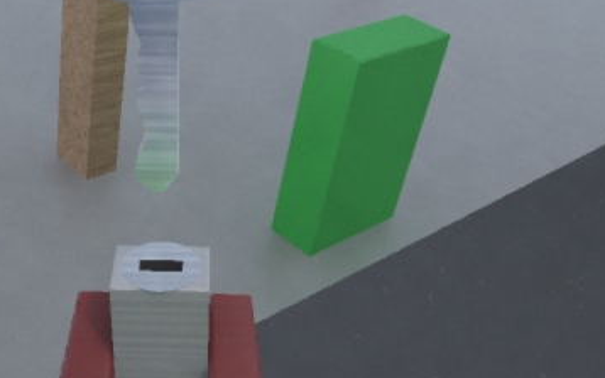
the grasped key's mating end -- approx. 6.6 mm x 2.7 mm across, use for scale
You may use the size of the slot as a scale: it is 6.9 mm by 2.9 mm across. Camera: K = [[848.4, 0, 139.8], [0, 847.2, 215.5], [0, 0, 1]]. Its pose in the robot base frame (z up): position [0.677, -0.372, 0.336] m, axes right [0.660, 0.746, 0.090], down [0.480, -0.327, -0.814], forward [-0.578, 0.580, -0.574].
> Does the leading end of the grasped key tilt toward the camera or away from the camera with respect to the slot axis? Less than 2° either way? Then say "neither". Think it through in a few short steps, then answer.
If it were straight, the grasped key would be seen about 57° from end-on
It's seen about 57° from end-on
Its tail end leans 57 - 57 = 0°
=> neither
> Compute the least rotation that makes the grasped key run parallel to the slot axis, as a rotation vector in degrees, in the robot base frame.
[0, 0, 0]
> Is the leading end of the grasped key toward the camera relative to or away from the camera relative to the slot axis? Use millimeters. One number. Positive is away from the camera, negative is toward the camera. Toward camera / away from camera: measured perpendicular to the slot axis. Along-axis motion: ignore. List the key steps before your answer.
Leading end at (156, 186), slot at (160, 265)
Gap along the axis ≈ 13.6 mm
Pushed straight in, it lands at (158, 259)
Its miss has a component of 6.3 px away from the camera
Scale that way ≈ 3.91 px/mm
Offset = 6.3 / 3.91 = 1.6 mm
=> 1.6
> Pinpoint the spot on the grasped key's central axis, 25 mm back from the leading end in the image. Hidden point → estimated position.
(153, 27)
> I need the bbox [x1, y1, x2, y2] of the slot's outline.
[138, 259, 183, 272]
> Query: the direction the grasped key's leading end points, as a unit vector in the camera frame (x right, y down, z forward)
[0.03, 0.82, 0.57]
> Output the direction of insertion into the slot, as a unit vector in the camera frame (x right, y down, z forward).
[0.03, 0.82, 0.57]
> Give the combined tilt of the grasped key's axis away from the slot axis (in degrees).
0°
